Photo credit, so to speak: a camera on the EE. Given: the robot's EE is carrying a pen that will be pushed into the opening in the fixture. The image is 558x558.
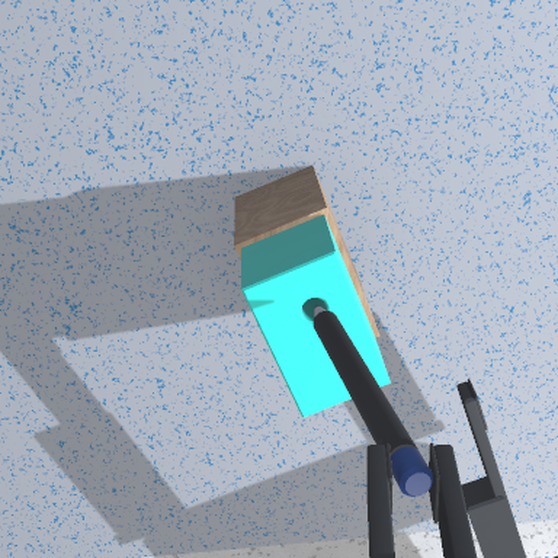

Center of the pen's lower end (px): [316, 306]
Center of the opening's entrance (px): [314, 310]
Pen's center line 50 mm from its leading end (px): [357, 378]
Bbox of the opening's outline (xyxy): [301, 298, 327, 322]
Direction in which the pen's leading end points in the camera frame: [-0.25, -0.40, 0.88]
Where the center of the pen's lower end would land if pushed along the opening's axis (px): [313, 296]

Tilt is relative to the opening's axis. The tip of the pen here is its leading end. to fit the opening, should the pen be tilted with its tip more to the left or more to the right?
right

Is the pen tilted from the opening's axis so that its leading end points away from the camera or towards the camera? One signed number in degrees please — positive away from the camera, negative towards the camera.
-2

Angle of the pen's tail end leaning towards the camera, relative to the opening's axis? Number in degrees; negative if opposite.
-2

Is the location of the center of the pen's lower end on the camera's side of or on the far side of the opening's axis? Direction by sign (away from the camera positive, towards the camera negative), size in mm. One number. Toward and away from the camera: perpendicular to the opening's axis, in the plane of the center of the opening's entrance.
-5.0

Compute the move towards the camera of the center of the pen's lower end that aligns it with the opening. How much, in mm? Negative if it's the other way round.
-5.0
